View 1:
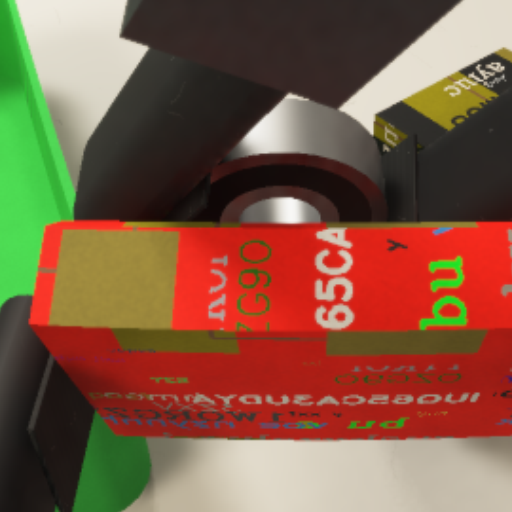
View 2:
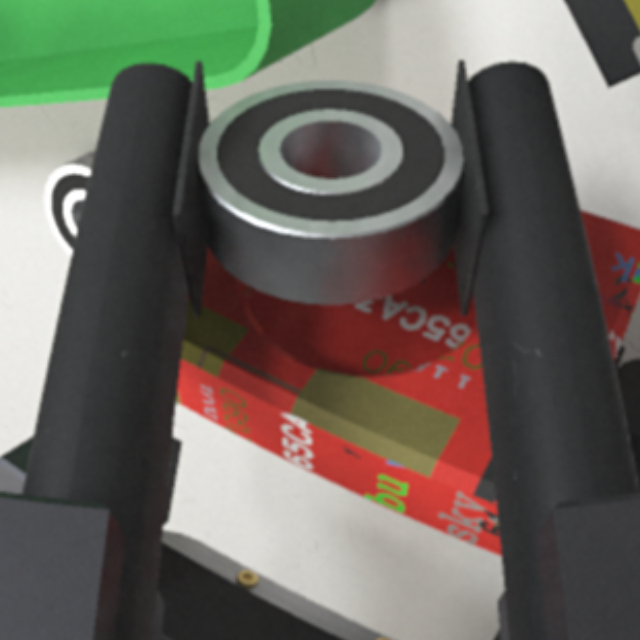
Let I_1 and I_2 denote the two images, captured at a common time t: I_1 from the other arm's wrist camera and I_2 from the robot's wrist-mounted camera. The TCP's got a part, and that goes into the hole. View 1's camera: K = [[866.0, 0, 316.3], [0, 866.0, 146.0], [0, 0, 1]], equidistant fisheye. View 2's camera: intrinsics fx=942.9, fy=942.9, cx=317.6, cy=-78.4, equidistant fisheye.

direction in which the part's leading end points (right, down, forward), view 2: [0.00, 0.93, 0.37]
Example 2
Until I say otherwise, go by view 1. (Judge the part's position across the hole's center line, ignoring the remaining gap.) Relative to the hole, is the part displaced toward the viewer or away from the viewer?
Toward the viewer
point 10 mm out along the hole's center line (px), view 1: [309, 238]
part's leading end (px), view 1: [279, 222]
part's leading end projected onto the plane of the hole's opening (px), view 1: [278, 289]
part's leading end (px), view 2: [330, 215]
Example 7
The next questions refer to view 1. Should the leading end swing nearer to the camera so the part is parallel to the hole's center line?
no
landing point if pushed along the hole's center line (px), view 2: [329, 269]
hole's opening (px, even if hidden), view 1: [309, 295]
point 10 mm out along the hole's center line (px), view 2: [369, 224]
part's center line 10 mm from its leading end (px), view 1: [277, 173]
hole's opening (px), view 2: [366, 271]
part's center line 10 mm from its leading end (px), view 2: [330, 155]
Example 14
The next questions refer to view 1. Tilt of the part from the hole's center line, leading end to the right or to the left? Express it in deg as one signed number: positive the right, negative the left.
3
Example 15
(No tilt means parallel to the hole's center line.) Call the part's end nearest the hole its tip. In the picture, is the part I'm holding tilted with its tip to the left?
No
